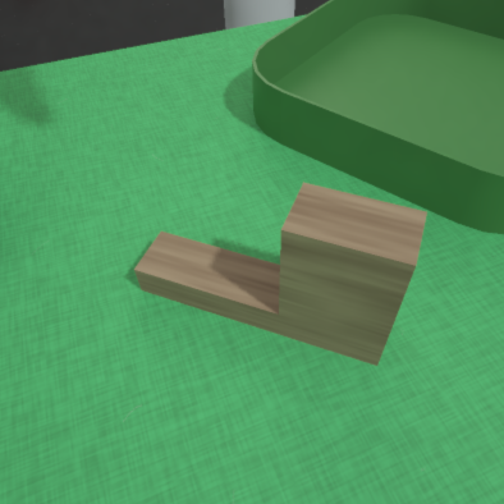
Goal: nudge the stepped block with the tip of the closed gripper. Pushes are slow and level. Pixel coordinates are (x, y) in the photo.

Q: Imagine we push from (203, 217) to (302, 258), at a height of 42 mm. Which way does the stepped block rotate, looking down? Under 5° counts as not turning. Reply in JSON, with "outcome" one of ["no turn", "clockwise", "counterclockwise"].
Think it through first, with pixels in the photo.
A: In the photo, it goes mostly right.
The center of mass is at (304, 280). Projected to the push's height, it's at (306, 259).
The push's line passes through the center of mass.
Pushing right, through the center of mass, slides it with almost no turn.
Answer: {"outcome": "no turn"}
